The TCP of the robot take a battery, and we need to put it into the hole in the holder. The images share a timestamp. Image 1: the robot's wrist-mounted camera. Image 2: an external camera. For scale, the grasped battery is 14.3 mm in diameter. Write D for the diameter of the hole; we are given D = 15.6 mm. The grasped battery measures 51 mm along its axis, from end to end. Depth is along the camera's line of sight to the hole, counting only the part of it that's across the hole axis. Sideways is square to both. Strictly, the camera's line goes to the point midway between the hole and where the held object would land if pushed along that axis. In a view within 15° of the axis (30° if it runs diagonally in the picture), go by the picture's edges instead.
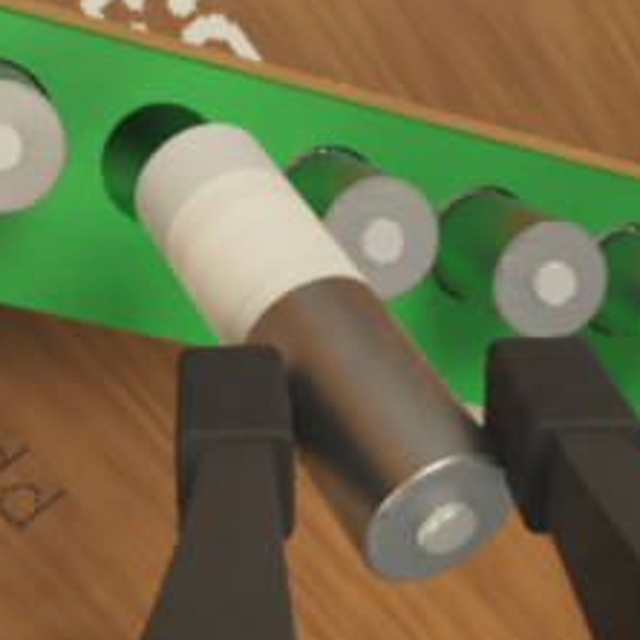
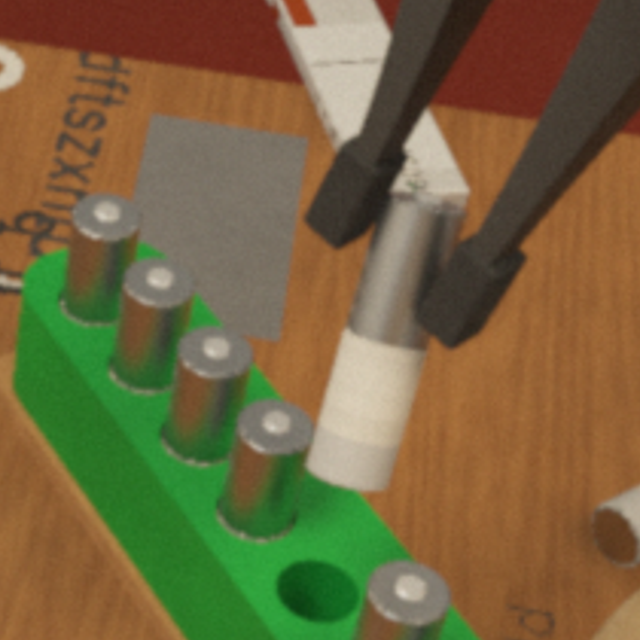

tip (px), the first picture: (199, 182)
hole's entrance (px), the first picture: (163, 165)
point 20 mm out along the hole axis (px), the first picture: (190, 190)
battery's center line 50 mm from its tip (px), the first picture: (443, 522)
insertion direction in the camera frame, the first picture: [-0.21, -0.26, 0.94]
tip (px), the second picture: (346, 477)
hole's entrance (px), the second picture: (317, 591)
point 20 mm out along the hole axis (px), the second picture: (336, 519)
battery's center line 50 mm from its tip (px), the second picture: (425, 200)
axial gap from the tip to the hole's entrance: 34.4 mm
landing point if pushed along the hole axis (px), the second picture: (312, 603)
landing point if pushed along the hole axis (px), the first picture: (151, 141)
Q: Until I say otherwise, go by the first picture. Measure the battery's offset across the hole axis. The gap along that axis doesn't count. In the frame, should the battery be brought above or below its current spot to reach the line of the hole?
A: Below
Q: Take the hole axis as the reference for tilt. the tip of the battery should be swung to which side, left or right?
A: right
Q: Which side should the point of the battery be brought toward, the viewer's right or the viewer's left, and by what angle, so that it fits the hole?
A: The viewer's right, 14.0°
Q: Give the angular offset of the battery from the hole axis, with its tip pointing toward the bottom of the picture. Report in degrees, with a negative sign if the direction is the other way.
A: -25.3
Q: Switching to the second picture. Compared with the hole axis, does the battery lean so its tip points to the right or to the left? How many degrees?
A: left, 0.8 degrees
